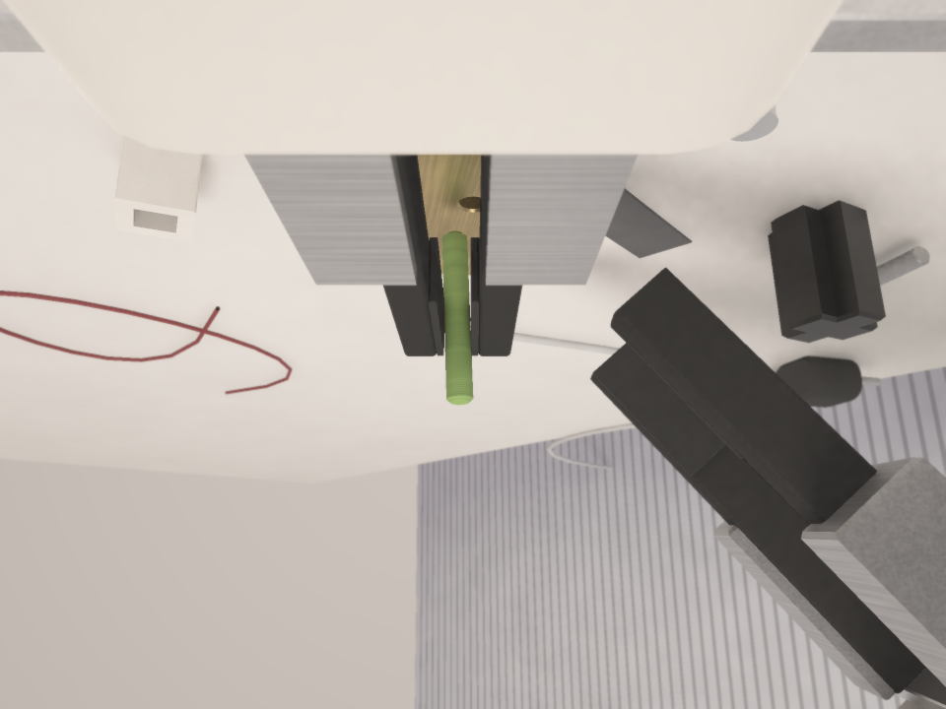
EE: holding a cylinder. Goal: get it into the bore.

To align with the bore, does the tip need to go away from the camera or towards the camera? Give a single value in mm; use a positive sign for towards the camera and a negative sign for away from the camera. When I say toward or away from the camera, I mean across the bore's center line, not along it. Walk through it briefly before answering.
Tip at (454, 234), bore at (473, 204)
Gap along the axis ≈ 4.9 mm
Pushed straight in, it lands at (454, 219)
Its miss has a component of 14.4 px away from the camera
Scale that way ≈ 1.72 px/mm
Offset = 14.4 / 1.72 = 8.4 mm
Answer: 8.4
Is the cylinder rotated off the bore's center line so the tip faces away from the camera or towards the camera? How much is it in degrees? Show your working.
If it were straight, the cylinder would be seen about 64° from end-on
It's seen about 63° from end-on
Its rear end leans 64 - 63 = 1° towards the camera, so its tip points away from the camera
Answer: 1 degree away
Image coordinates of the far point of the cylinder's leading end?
(454, 238)
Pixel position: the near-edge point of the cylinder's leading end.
(454, 230)
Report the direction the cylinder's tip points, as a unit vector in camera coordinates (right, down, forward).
[-0.04, -0.95, 0.30]
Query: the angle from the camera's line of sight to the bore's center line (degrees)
62
